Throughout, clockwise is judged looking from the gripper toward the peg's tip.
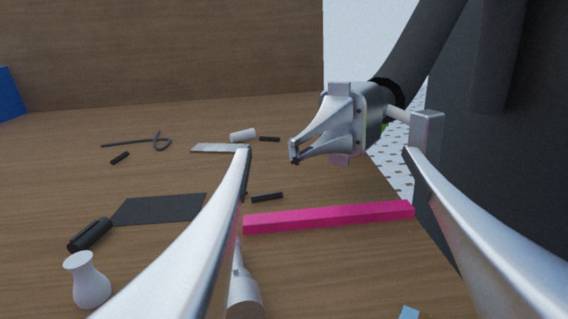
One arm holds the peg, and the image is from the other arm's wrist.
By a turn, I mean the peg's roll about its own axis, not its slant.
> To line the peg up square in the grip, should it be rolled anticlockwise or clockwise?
anticlockwise
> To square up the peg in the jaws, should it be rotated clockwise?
no
